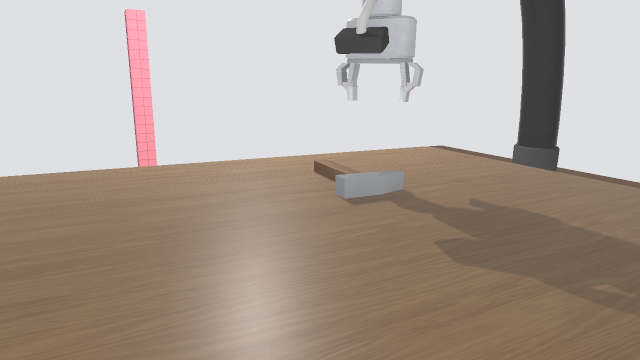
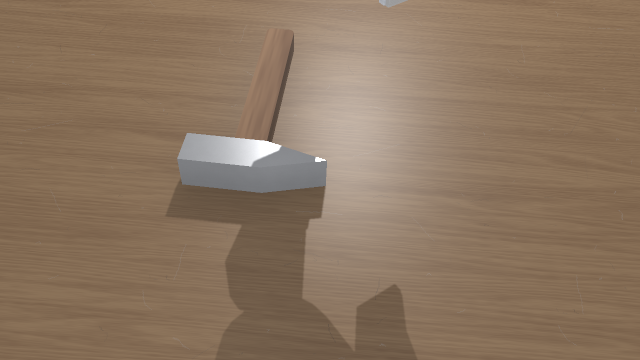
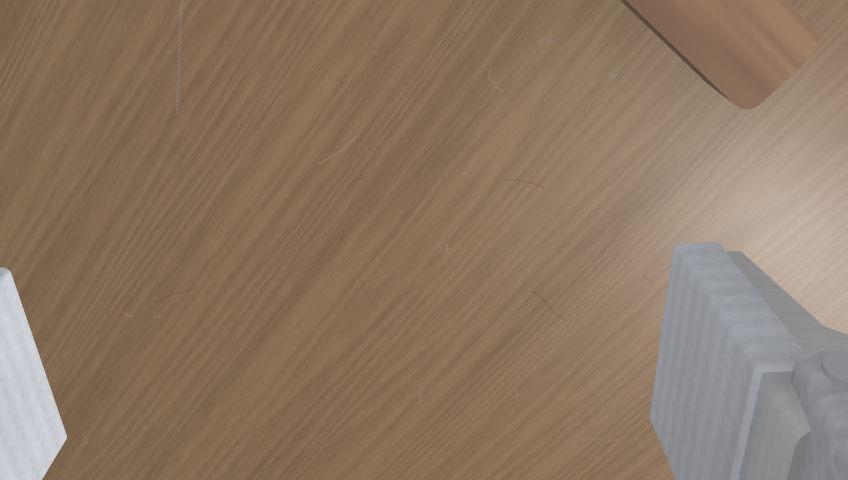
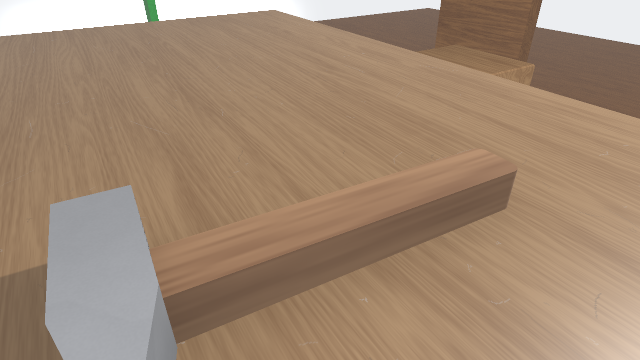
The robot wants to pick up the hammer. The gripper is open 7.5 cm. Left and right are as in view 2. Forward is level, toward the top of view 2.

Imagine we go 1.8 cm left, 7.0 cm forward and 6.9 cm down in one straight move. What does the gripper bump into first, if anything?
Nothing
